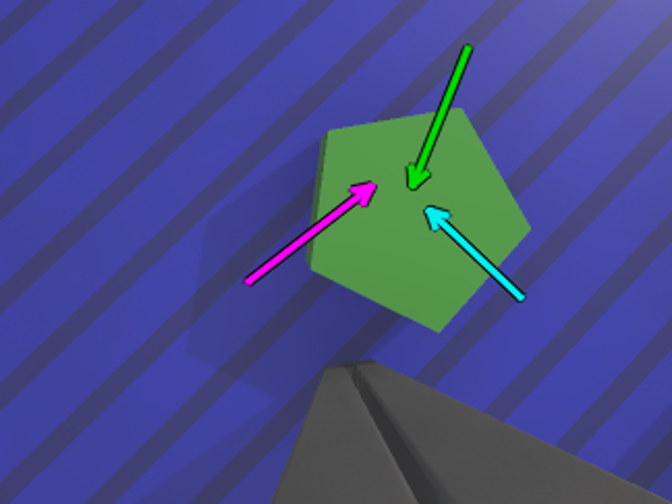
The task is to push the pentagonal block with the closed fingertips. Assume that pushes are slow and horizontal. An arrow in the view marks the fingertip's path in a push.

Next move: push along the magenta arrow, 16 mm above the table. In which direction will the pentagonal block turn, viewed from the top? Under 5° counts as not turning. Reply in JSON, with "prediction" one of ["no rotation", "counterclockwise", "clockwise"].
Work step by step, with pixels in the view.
The push goes from [248, 281] to [371, 186].
In the view, it goes mostly right.
The center of mass is at [404, 210].
The push's line passes above the center of mass.
Pushing right, above the center of mass, turns it clockwise.
Answer: {"prediction": "clockwise"}
